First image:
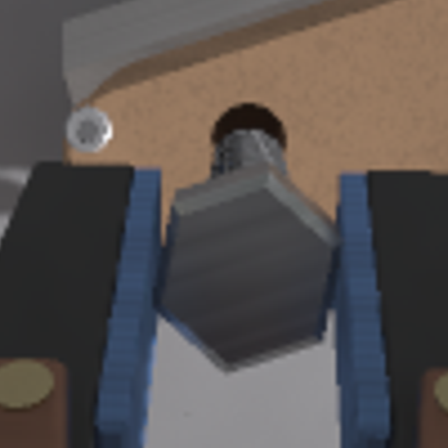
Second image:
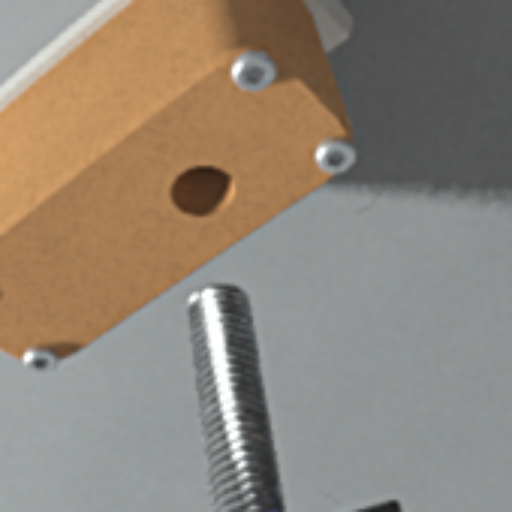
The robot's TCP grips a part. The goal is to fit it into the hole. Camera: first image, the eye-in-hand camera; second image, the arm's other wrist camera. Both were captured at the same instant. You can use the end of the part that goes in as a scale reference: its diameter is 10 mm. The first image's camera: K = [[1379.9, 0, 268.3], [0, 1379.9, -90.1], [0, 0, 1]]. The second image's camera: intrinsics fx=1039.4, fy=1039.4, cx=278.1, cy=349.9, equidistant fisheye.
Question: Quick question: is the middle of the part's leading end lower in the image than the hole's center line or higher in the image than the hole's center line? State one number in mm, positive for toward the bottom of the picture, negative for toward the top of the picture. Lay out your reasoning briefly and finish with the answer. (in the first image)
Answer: Tip at (248, 165), hole at (248, 141)
Gap along the axis ≈ 27.5 mm
Pushed straight in, it lands at (249, 137)
Its miss has a component of 4.1 px toward the top of the picture
Scale that way ≈ 6.67 px/mm
Offset = 4.1 / 6.67 = 0.6 mm
So: -0.6

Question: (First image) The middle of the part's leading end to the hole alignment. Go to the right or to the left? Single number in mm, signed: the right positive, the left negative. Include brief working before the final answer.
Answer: Tip at (248, 165), hole at (248, 141)
Gap along the axis ≈ 27.5 mm
Pushed straight in, it lands at (249, 137)
Its miss has a component of 1.3 px to the right
Scale that way ≈ 6.65 px/mm
Offset = 1.3 / 6.65 = 0.2 mm
So: -0.2
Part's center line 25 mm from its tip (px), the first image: (248, 201)
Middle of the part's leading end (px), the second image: (218, 304)
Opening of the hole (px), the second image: (202, 191)
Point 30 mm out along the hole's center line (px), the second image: (220, 312)
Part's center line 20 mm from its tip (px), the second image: (232, 402)
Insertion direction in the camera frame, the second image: [-0.14, -0.73, 0.67]
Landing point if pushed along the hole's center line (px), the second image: (202, 194)

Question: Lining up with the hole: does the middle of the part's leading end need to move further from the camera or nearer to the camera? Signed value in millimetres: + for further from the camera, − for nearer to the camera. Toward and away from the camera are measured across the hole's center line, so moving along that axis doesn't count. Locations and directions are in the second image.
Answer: -0.6
